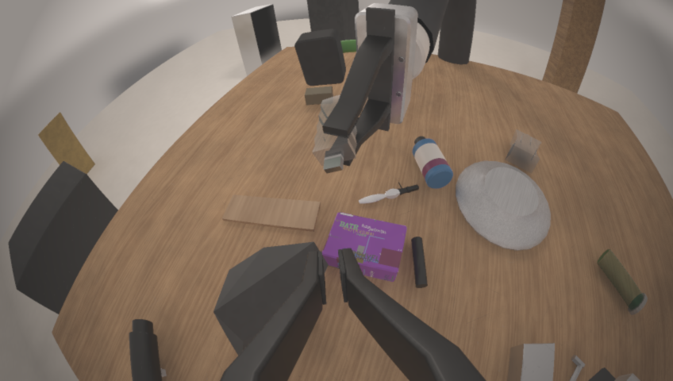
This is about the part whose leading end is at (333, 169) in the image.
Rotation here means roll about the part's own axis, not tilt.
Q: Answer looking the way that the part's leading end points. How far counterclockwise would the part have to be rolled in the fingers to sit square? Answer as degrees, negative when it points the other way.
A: 18

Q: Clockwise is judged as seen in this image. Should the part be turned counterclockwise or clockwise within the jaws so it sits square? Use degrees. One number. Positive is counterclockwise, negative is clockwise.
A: -18

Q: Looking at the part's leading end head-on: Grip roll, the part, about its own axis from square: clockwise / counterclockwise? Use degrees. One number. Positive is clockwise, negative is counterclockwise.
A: -18

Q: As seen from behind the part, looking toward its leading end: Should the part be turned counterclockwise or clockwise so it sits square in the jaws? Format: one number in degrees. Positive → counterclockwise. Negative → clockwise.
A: 18
